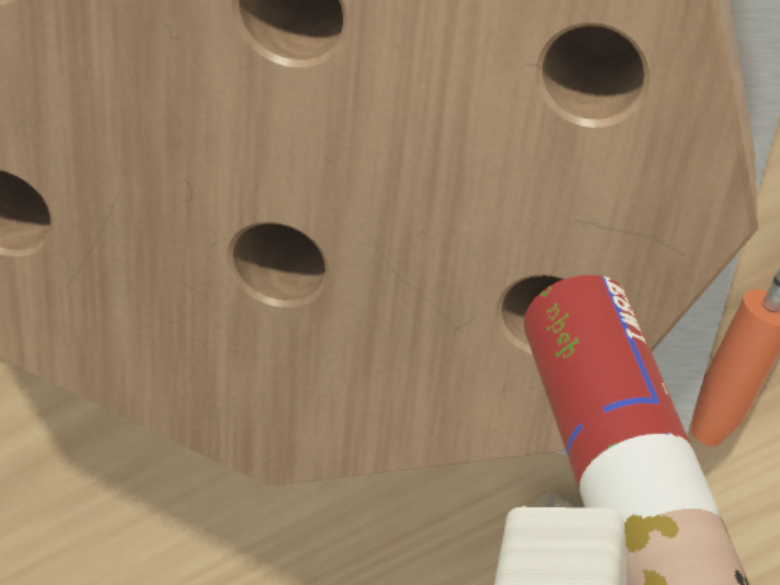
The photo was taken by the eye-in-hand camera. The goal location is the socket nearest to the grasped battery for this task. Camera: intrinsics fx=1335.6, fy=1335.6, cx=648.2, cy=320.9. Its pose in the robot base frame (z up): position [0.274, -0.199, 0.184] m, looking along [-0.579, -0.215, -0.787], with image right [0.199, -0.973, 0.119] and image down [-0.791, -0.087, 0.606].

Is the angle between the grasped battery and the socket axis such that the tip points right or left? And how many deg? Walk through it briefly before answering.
Tip at [575, 311]
30 mm back along its center line: [672, 565]
If it were straight, that would be at [541, 532]
The difference has a component of 137.9 px right
At about 12.44 px/mm, that's 137.9 / 12.44 = 11.1 mm
Its back end leans asin(11.1 / 30) = 22° that way, so its tip points left
Answer: left, 22°

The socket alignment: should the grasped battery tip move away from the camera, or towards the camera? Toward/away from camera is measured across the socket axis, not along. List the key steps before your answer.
Tip at [575, 311], socket at [592, 76]
Gap along the axis ≈ 42.2 mm
Pushed straight in, it lands at [605, 112]
Its miss has a component of 33.7 px away from the camera
Scale that way ≈ 7.48 px/mm
Offset = 33.7 / 7.48 = 4.5 mm
Answer: towards

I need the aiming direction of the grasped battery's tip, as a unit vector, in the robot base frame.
[0.12, 0.22, -0.97]

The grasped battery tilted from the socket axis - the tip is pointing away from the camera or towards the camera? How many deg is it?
towards, 8°

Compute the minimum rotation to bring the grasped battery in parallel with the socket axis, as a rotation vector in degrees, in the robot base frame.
[-22, 7, -1]

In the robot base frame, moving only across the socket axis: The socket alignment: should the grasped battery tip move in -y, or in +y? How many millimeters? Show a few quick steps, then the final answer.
Move right ≈ -2.3 mm, along [0.03, -0.99, 0.17]
Move away from the camera ≈ -4.5 mm, along [-1.00, -0.03, 0.01]
y: -2.3 × -0.99 + -4.5 × -0.03 = 2.4 mm
Answer: +y, 2.4 mm
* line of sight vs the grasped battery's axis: 48°
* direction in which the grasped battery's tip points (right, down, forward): [-0.30, -0.70, 0.65]
